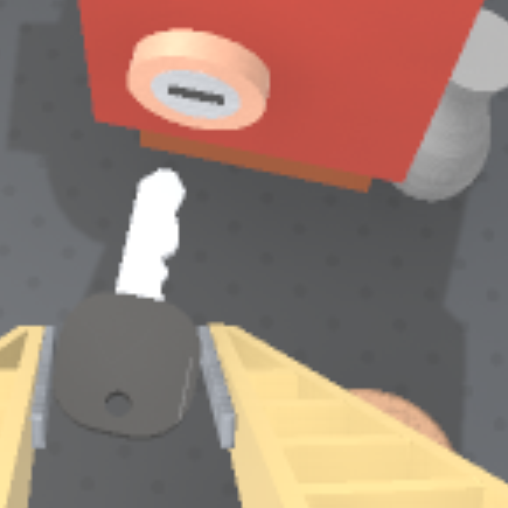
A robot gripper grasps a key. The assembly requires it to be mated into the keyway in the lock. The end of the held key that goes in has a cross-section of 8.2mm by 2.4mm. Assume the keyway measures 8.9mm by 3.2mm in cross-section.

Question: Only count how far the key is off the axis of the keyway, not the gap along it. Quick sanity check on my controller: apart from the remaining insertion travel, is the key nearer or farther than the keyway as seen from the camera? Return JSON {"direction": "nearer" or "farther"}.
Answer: {"direction": "farther"}
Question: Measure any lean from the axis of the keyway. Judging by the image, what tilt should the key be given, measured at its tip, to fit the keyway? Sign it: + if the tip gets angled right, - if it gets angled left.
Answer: 2°
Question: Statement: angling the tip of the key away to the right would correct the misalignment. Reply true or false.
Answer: true
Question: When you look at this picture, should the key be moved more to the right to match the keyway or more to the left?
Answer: right
